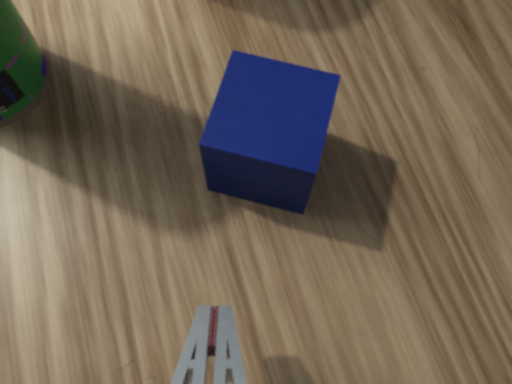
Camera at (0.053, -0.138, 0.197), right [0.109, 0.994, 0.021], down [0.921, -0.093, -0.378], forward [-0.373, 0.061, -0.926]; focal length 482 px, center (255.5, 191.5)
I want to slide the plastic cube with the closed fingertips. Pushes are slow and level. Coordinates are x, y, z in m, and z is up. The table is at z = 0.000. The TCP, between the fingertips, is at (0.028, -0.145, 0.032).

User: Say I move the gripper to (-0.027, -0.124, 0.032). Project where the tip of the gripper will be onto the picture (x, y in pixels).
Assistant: (259, 156)

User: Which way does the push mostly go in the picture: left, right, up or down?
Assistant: up

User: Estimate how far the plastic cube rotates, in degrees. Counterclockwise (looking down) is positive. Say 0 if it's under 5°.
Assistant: 0

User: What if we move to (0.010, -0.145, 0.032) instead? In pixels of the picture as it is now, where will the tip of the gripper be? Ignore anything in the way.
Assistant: (211, 258)

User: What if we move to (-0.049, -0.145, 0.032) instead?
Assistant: (200, 112)

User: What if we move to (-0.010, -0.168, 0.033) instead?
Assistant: (142, 208)

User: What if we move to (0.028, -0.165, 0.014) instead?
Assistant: (163, 324)

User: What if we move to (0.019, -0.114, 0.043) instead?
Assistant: (307, 267)

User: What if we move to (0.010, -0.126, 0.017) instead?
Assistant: (264, 262)
